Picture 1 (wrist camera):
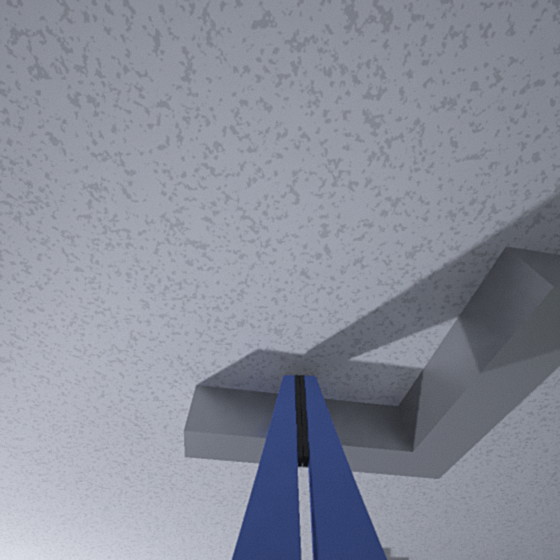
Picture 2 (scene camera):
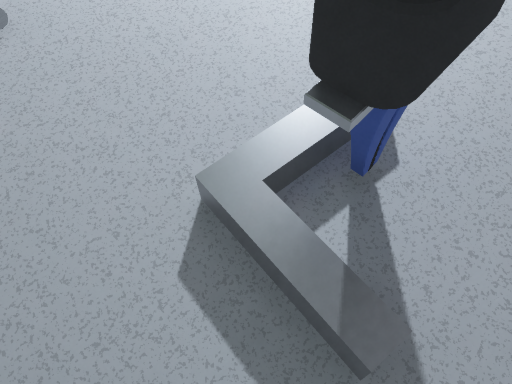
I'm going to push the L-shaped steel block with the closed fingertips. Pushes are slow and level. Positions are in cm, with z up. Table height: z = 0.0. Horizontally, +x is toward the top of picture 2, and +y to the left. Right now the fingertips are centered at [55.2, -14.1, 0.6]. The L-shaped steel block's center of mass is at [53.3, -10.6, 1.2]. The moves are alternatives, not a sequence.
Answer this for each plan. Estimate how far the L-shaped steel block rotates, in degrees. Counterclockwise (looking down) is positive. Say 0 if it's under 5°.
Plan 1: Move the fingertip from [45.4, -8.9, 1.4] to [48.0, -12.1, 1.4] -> 17
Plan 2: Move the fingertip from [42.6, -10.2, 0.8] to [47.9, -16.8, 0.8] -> 34
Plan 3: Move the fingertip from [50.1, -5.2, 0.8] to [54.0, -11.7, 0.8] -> 0
